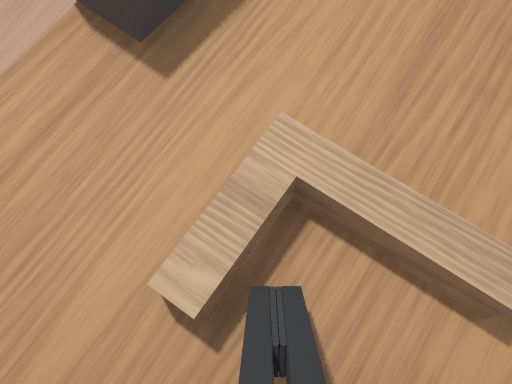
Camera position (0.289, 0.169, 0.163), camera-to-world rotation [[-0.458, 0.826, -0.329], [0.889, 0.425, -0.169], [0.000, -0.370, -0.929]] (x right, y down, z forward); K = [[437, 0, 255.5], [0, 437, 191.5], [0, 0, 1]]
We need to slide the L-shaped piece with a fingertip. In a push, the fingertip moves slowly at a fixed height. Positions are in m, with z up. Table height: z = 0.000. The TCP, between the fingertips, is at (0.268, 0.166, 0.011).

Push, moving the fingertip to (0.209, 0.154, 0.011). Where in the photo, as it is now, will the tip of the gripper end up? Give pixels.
(314, 148)

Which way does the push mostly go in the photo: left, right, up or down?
up

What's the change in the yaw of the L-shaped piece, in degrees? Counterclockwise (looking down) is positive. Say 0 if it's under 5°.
-7

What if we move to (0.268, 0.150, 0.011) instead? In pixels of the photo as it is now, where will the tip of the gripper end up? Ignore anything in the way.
(234, 279)

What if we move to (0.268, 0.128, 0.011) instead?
(180, 251)

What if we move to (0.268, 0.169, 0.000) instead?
(282, 308)
